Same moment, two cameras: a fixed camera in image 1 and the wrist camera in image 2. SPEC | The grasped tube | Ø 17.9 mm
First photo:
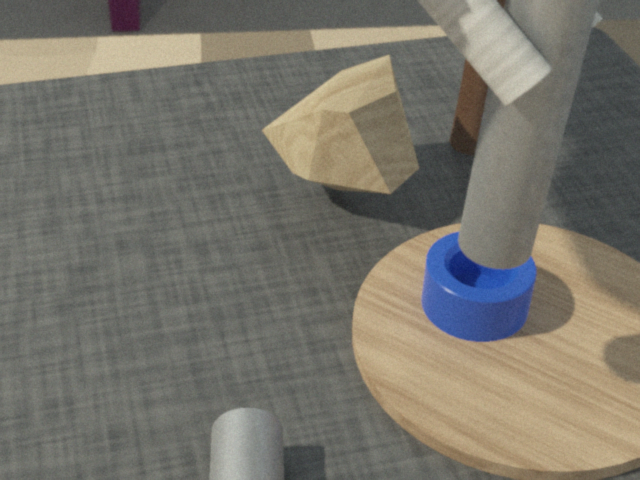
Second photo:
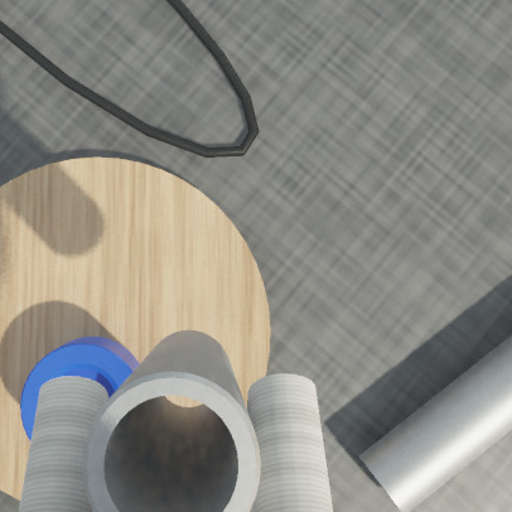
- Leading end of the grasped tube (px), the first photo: [495, 244]
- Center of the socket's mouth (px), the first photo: [481, 263]
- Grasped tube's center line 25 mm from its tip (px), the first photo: [514, 160]
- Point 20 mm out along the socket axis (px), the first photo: [490, 208]
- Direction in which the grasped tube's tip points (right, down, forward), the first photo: [-0.07, 0.76, 0.65]
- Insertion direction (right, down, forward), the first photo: [-0.03, 0.77, 0.63]
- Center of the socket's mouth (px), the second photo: [80, 405]
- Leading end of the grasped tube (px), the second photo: [188, 373]
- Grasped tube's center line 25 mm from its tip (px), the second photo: [185, 392]
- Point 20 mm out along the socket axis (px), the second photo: [64, 425]
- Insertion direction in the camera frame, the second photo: [0.01, 0.12, 0.99]
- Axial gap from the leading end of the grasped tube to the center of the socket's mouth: 33.6 mm
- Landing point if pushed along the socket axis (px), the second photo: [191, 351]
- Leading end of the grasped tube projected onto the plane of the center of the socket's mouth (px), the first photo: [477, 342]

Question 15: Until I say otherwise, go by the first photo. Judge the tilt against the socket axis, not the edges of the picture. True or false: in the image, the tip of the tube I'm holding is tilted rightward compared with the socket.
False

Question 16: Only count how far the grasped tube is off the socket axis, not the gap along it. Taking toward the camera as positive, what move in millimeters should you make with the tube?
-31.7 mm
